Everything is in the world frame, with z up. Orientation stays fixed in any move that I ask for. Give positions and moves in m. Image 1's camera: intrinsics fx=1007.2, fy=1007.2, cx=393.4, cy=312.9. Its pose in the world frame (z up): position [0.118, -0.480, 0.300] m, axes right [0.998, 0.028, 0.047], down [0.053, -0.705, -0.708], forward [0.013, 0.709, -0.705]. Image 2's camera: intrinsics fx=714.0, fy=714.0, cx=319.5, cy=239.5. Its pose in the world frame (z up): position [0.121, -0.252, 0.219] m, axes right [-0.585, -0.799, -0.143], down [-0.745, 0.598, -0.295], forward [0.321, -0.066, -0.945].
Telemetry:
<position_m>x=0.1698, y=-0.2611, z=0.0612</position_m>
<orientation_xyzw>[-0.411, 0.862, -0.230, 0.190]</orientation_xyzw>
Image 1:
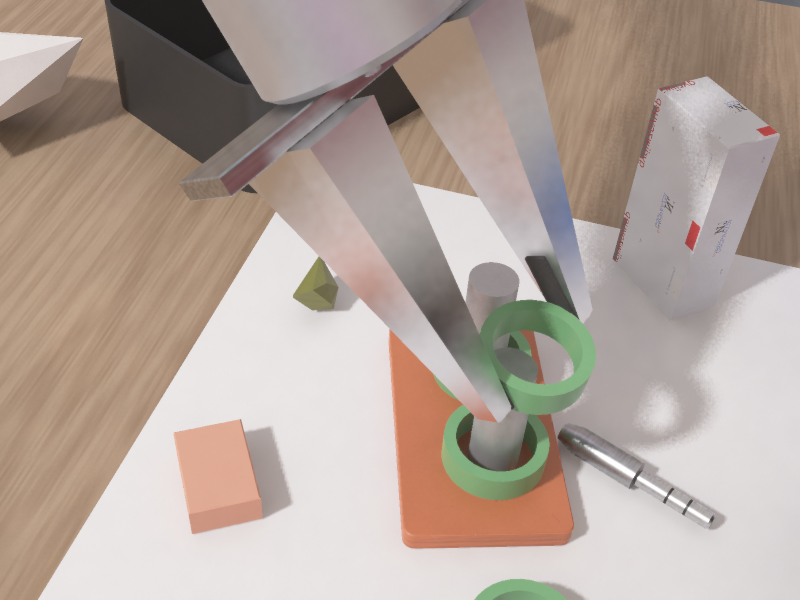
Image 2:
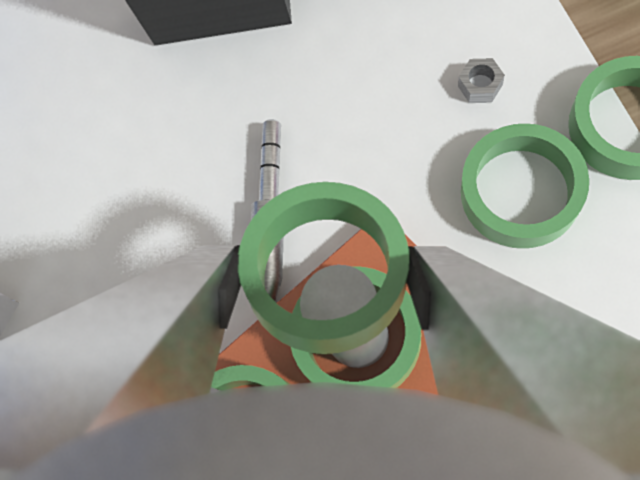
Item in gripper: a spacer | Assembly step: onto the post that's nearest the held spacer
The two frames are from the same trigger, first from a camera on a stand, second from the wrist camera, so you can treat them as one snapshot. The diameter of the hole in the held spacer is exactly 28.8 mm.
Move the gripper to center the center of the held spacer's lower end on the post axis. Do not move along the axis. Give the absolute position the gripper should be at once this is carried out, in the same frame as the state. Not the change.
x=0.1636, y=-0.2597, z=0.0612

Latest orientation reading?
[-0.411, 0.862, -0.230, 0.190]

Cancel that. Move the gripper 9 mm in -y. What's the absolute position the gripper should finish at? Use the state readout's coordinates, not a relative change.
x=0.1698, y=-0.2701, z=0.0612
